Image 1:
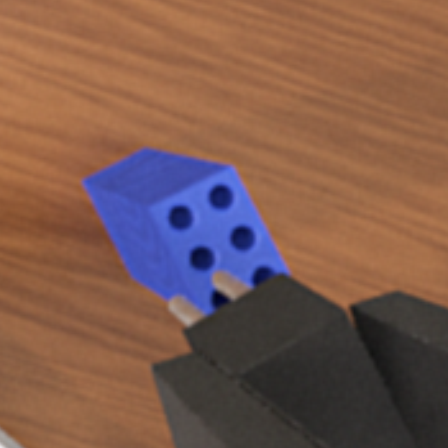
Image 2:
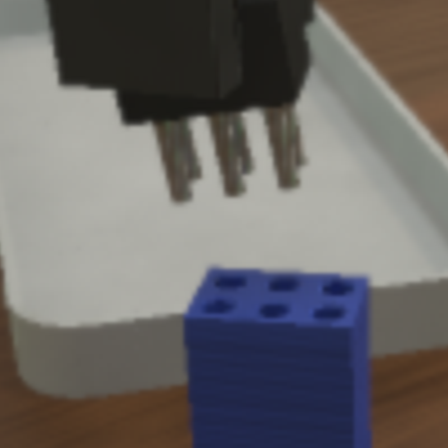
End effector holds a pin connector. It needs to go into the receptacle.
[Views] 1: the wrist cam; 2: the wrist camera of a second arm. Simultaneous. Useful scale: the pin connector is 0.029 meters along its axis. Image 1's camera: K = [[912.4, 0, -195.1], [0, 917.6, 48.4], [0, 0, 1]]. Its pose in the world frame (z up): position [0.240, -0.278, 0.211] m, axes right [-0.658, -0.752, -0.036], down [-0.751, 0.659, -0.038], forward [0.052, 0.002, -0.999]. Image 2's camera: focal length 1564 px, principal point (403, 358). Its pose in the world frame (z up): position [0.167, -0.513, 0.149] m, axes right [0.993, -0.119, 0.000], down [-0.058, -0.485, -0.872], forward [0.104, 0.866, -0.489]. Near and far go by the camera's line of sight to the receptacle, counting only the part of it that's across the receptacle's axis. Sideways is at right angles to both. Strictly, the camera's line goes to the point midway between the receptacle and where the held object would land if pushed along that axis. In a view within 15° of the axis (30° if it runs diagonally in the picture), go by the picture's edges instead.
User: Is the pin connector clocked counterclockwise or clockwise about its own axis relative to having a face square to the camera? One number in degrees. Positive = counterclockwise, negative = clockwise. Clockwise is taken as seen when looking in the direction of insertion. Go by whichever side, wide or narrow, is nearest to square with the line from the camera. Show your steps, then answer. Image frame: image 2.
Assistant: Across its leading end, its midline runs from (180, 189) to (300, 174)
Square to the camera, that would run from (179, 195) to (300, 168)
So it's rolled about 14° clockwise
=> -14

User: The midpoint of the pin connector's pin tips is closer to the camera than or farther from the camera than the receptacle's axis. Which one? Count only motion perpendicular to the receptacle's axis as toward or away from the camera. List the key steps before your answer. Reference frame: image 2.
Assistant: Image 2: leading end at (240, 181), receptacle at (278, 295)
Image 1: leading end at (222, 333), receptacle at (224, 248)
Let g be the gap along the axis, d the offset away from image 2's camera, and s the offset to the right in image 2
s ≈ -4.7 mm
In image 2 it looks 17.0 mm out along the axis: 0.89 g + 0.45 d + 0.01 s = 17.0
In image 1 it looks 12.6 mm across the axis (down is positive): 0.89 d - 0.45 s = 12.6
Solving: g = 13.2 mm, d = 11.8 mm
=> farther

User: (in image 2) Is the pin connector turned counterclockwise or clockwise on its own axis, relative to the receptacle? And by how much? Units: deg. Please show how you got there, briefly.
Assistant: Across its leading end, its midline runs from (180, 189) to (300, 174)
Matched to the receptacle, that would run from (181, 187) to (299, 175)
So it's rolled about 3° counterclockwise
=> 3° counterclockwise

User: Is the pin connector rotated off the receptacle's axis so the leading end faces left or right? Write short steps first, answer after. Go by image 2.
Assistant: Leading end at (240, 181)
10 mm back along its center line: (225, 118)
If it were straight, that would be at (236, 117)
The difference has a component of 11.1 px left
At about 6.97 px/mm, that's 11.1 / 6.97 = 1.6 mm
Its back end leans asin(1.6 / 10) = 9° that way, so its leading end points right
=> right

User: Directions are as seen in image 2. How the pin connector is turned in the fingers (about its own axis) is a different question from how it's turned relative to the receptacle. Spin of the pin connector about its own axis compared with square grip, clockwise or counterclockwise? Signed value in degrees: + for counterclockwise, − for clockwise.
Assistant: +13

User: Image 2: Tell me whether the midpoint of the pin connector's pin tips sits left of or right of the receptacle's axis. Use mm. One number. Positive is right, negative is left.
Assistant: -4.7
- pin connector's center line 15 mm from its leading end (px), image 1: (274, 375)
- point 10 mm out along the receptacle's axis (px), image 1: (249, 259)
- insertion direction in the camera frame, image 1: [0.04, 0.04, 1.00]
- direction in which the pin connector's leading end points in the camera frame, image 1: [-0.05, -0.10, 0.99]
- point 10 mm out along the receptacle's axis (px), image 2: (275, 233)
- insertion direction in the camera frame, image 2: [0.00, 0.87, 0.49]
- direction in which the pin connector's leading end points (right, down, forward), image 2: [0.16, 0.86, 0.48]
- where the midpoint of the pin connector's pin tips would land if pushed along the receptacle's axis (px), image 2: (244, 262)
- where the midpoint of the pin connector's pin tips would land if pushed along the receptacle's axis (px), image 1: (191, 312)
